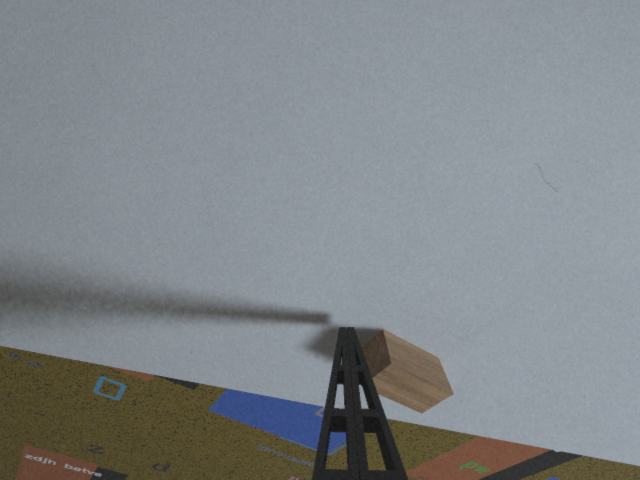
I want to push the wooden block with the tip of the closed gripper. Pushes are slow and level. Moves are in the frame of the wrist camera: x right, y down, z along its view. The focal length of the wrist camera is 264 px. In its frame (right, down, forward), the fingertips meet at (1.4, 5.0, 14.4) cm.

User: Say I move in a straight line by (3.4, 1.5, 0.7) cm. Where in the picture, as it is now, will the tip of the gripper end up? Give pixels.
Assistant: (404, 353)

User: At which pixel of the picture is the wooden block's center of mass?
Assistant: (402, 371)

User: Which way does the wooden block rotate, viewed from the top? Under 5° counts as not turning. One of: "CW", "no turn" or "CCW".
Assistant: CW
